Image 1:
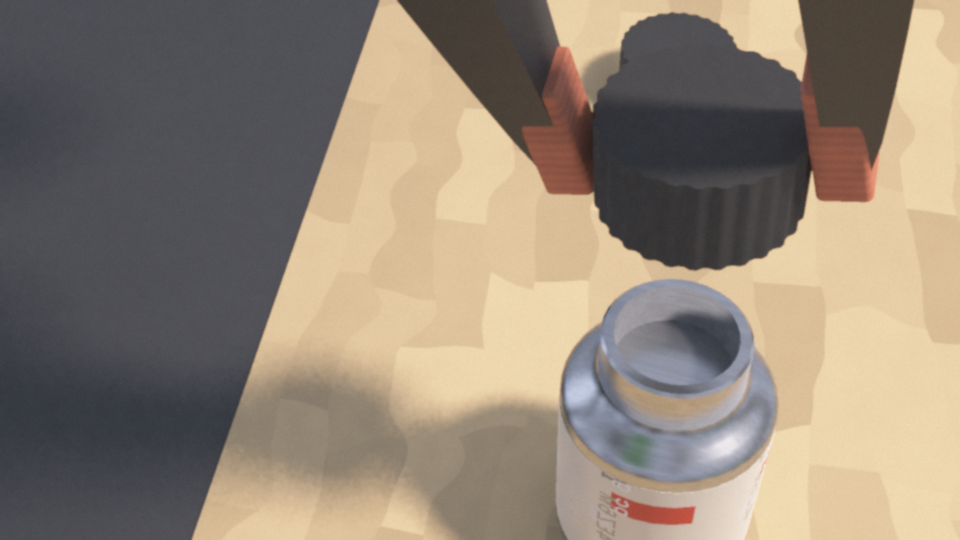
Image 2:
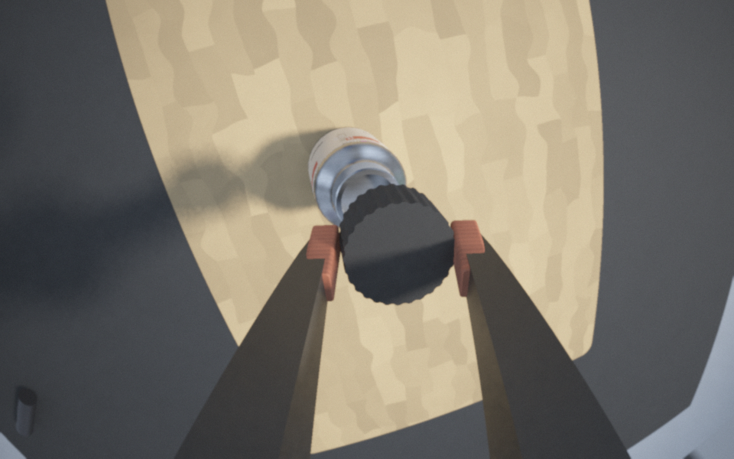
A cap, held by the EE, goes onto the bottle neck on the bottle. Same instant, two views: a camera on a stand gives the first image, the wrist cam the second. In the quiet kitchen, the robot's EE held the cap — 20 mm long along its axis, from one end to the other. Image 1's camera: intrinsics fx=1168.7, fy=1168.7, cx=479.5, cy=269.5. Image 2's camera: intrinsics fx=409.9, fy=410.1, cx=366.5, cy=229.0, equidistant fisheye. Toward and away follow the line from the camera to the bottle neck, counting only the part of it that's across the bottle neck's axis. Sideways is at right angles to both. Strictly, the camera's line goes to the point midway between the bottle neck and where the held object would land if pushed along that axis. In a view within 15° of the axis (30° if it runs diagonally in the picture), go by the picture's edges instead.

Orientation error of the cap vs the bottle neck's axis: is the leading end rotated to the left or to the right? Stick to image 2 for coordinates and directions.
Right
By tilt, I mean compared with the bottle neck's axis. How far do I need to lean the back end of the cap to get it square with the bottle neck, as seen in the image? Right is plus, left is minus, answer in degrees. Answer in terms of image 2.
3°
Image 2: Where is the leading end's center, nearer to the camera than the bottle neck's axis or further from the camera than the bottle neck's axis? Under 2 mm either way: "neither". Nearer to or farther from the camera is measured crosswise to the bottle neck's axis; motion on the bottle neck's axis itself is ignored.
neither
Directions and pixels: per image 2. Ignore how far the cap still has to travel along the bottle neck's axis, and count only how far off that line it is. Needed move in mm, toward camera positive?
-1.3 mm
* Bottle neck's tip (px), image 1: (677, 334)
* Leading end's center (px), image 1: (698, 193)
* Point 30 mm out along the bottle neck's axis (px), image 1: (691, 238)
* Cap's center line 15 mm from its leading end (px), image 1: (702, 133)
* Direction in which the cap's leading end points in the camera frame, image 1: [0.08, 0.67, 0.73]
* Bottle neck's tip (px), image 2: (369, 201)
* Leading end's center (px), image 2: (390, 233)
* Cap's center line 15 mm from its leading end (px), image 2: (398, 250)
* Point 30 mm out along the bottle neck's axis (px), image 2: (384, 225)
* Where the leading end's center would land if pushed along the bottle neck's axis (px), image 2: (369, 198)
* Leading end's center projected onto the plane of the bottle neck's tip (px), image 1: (678, 329)
